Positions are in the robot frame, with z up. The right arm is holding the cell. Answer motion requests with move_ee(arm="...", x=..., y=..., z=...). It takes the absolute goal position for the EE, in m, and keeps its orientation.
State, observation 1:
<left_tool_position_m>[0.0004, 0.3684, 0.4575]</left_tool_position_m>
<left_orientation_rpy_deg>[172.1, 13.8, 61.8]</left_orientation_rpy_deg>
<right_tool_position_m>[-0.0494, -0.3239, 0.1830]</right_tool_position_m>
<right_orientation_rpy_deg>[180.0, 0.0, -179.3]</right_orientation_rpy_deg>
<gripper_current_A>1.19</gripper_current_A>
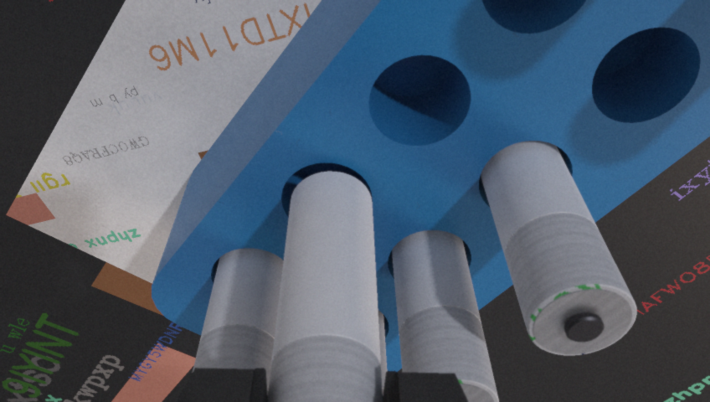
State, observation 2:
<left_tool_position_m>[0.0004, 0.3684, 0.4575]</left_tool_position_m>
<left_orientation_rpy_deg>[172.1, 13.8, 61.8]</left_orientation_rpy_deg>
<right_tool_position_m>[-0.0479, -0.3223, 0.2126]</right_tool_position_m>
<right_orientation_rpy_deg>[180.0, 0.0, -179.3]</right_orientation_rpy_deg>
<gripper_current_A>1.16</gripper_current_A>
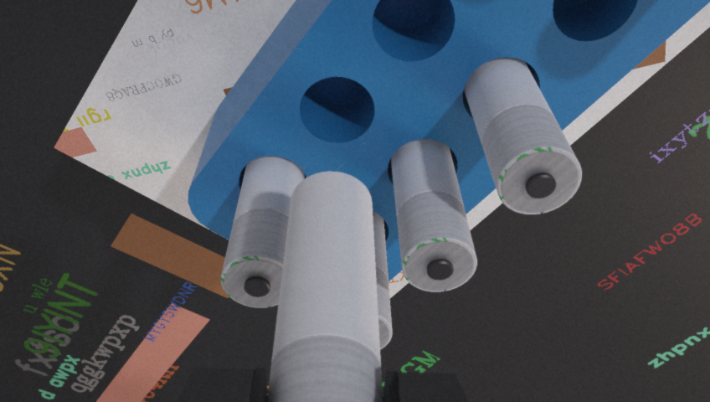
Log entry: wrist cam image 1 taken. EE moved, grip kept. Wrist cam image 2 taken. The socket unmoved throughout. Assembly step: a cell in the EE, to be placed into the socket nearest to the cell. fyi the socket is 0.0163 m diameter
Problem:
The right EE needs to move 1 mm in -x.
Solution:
move_ee(arm="right", x=-0.0489, y=-0.3223, z=0.2126)
